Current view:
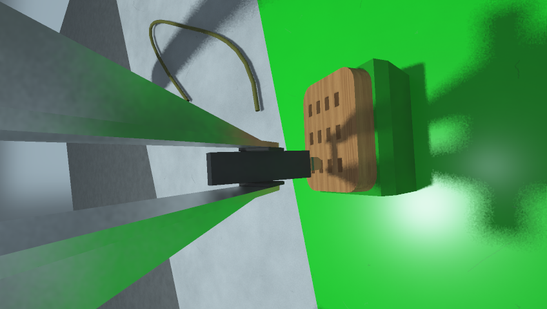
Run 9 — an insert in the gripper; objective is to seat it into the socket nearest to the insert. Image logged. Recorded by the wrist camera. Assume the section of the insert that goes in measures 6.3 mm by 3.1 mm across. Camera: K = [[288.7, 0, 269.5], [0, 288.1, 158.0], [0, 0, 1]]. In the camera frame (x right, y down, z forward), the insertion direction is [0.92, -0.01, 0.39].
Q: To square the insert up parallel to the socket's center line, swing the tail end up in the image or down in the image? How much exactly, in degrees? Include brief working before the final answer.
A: Tip at x=319, y=163
50 mm back along its center line: x=224, y=168
If it were straight, that would be at x=218, y=165
The difference has a component of 3.0 px down in the image
At about 2.44 px/mm, that's 3.0 / 2.44 = 1.2 mm
Its tail end leans asin(1.2 / 50) = 1° that way, so its tip points up in the image
Final answer: up, 1°
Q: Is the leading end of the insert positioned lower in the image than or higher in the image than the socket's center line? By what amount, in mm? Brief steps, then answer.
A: Tip at x=319, y=163, socket at x=339, y=165
Gap along the axis ≈ 10.4 mm
Pushed straight in, it lands at x=337, y=163
Its miss has a component of 2.0 px up in the image
Scale that way ≈ 1.99 px/mm
Offset = 2.0 / 1.99 = 1.0 mm
Final answer: higher, 1.0 mm
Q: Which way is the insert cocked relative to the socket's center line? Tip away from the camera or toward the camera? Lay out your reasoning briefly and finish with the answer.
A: Tip at x=319, y=163
50 mm back along its center line: x=224, y=168
If it were straight, that would be at x=218, y=165
The difference has a component of 4.4 px toward the camera
At about 0.57 px/mm, that's 4.4 / 0.57 = 7.7 mm
Its tail end leans asin(7.7 / 50) = 9° that way, so its tip points away from the camera
Final answer: away
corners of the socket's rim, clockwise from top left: x=336, y=158, x=341, y=157, x=342, y=172, x=337, y=172
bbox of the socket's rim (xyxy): [336, 157, 342, 172]
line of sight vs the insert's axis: 48°
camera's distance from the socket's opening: 14.8 cm
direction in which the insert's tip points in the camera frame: [0.85, -0.03, 0.53]
